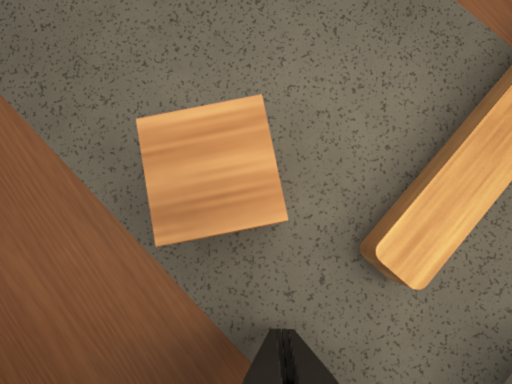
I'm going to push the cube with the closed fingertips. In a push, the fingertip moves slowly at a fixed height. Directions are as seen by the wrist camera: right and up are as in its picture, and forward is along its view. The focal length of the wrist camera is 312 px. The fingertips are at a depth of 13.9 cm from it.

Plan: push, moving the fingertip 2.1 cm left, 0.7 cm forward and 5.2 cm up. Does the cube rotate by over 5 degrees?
No

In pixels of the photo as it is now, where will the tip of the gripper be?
(235, 217)

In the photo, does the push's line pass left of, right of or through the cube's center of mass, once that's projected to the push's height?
Through it
